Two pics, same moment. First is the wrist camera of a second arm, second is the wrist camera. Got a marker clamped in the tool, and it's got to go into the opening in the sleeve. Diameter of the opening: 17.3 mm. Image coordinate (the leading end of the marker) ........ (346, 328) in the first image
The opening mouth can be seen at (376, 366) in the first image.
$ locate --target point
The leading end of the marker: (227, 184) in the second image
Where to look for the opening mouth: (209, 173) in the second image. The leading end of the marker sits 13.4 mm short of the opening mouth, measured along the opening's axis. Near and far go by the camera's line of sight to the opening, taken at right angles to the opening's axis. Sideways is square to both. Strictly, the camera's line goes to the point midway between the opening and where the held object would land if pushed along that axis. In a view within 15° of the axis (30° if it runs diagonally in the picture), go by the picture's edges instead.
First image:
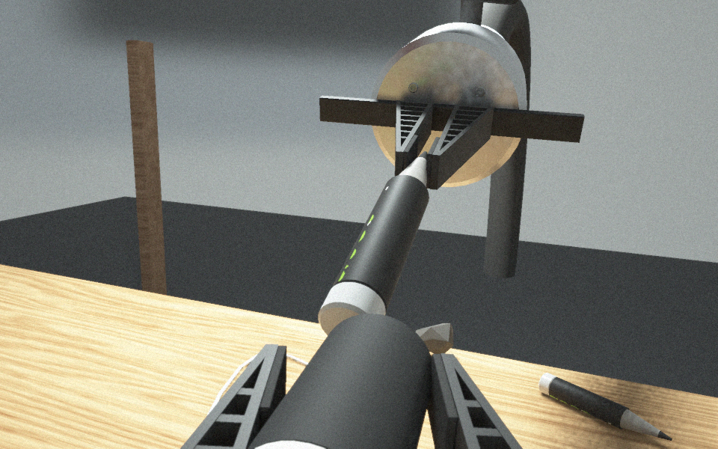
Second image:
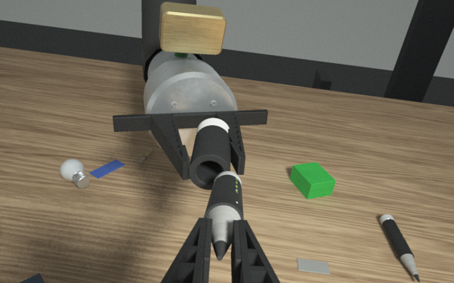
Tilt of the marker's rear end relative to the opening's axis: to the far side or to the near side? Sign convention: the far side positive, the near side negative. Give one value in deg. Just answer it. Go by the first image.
-20

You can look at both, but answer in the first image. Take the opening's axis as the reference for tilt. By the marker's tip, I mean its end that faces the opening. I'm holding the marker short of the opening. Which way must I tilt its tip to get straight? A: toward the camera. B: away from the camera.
A

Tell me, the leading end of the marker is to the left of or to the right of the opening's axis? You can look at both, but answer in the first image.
Left

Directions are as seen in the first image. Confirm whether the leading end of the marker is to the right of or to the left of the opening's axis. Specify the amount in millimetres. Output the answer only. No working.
Left, 11.2 mm
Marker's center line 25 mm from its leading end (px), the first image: (373, 267)
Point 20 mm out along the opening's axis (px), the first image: (393, 329)
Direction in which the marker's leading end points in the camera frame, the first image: [-0.31, 0.57, -0.76]
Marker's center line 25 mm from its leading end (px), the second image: (226, 195)
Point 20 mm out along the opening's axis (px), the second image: (207, 191)
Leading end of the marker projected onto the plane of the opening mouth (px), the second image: (227, 172)
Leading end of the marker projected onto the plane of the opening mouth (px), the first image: (330, 352)
